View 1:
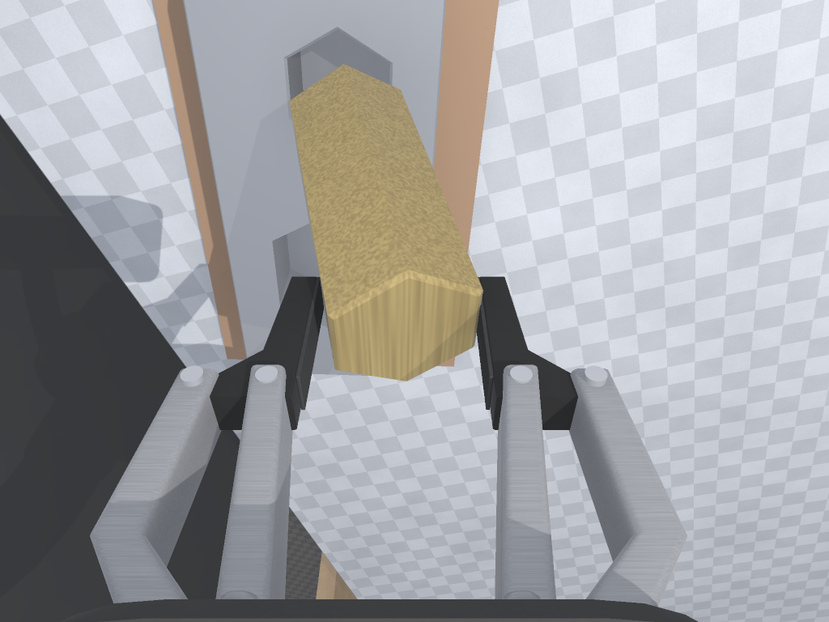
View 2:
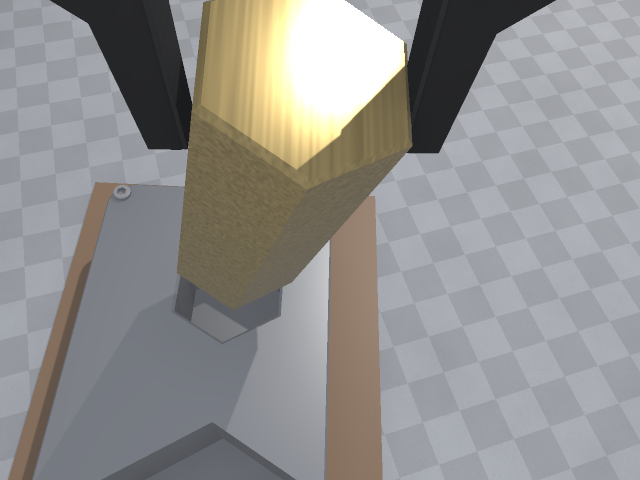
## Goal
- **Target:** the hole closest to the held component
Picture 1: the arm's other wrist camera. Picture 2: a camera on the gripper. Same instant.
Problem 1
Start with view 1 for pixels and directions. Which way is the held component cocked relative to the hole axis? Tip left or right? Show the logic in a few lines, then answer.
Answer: Tip at [347, 122]
50 mm back along its center line: [374, 216]
If it were straight, that would be at [331, 192]
The difference has a component of 47.8 px right
At about 3.6 px/mm, that's 47.8 / 3.6 = 13.3 mm
Its tail end leans asin(13.3 / 50) = 15° that way, so its tip points left
Final answer: left

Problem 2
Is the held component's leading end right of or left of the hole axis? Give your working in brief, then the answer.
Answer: Tip at [347, 122], hole at [339, 91]
Gap along the axis ≈ 28.9 mm
Pushed straight in, it lands at [354, 92]
Its miss has a component of 14.4 px right
Scale that way ≈ 2.72 px/mm
Offset = 14.4 / 2.72 = 5.3 mm
Final answer: right

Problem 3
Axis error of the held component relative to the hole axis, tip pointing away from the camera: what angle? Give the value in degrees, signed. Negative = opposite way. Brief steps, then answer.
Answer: Tip at [347, 122]
50 mm back along its center line: [374, 216]
If it were straight, that would be at [331, 192]
The difference has a component of 15.2 px farther from the camera
At about 3.14 px/mm, that's 15.2 / 3.14 = 4.8 mm
Its tail end leans asin(4.8 / 50) = 6° that way, so its tip points closer to the camera
Final answer: -6

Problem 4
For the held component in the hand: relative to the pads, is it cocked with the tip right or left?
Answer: left

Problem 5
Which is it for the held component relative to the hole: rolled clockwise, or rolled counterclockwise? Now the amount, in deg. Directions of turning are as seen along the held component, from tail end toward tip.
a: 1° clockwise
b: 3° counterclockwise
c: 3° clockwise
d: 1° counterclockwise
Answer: b

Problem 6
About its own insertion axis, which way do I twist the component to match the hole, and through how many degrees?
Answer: Clockwise, through 3 degrees.
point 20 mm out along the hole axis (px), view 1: [333, 111]
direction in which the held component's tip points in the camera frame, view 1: [-0.22, -0.74, 0.63]
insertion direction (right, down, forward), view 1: [0.00, -0.63, 0.78]
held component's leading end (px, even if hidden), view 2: [237, 247]
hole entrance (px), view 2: [229, 284]
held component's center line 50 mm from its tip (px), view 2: [264, 183]
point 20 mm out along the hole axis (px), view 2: [223, 260]
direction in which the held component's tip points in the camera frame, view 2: [-0.27, 0.32, 0.91]
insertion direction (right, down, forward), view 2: [-0.04, 0.49, 0.87]
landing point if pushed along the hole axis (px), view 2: [244, 285]
